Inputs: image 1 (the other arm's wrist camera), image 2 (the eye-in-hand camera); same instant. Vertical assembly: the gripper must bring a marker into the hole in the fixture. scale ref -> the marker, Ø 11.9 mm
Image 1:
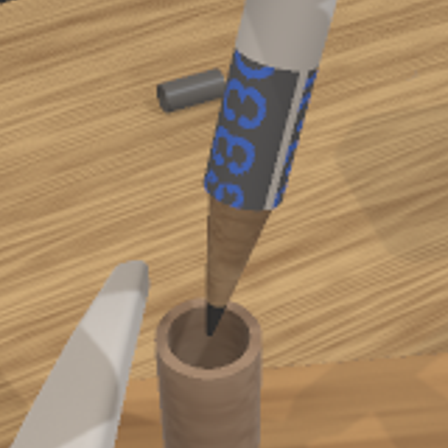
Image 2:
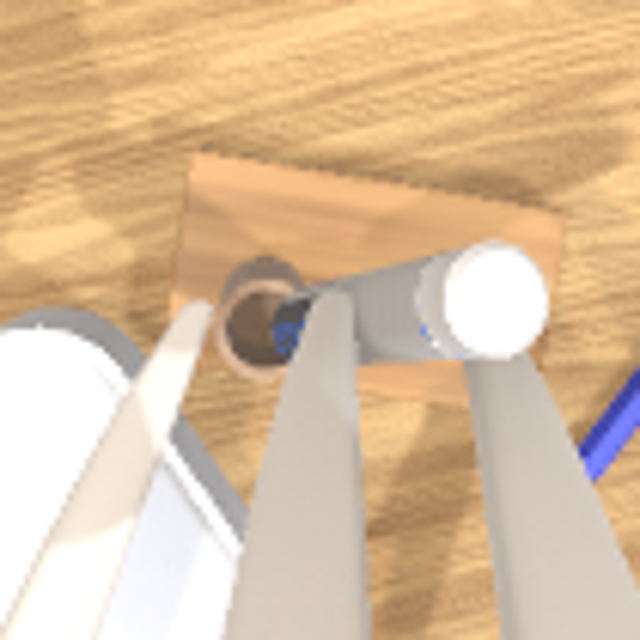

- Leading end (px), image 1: [209, 333]
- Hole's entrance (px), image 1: [208, 336]
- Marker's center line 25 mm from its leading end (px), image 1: [242, 195]
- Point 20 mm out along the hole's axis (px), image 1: [206, 245]
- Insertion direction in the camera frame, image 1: [-0.10, 0.68, 0.73]
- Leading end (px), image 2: [265, 334]
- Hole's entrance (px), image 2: [265, 330]
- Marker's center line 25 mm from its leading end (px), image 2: [309, 327]
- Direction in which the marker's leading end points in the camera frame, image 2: [-0.28, 0.03, 0.96]
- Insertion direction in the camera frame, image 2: [-0.03, -0.15, 0.99]
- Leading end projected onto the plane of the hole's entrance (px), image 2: [265, 333]
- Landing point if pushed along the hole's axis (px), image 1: [209, 339]
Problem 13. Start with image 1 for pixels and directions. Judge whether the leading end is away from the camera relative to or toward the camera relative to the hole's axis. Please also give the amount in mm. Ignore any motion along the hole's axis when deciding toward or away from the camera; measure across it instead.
0.5 mm toward
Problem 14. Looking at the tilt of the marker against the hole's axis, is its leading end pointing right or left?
Left
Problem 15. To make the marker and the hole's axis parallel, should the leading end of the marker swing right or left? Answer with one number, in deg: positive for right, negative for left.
12
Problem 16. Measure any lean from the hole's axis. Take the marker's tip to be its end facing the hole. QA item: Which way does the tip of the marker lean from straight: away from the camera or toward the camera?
The tip leans 14° toward the camera.
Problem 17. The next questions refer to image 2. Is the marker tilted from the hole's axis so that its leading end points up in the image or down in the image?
Down
